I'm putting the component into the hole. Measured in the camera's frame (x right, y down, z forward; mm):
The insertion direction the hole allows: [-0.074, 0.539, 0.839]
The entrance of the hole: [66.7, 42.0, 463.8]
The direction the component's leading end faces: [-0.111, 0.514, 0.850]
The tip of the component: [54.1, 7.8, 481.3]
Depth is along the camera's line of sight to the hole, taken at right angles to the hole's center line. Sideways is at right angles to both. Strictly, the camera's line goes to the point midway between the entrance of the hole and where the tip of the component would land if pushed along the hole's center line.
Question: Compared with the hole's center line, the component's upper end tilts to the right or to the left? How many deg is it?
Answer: Right, 3°

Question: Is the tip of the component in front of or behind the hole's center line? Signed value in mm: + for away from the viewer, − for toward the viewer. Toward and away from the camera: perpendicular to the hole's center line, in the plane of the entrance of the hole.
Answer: 31

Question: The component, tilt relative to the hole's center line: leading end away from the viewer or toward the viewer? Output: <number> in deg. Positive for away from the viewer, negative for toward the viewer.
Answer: 1

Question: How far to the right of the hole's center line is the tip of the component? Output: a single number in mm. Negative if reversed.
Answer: -26
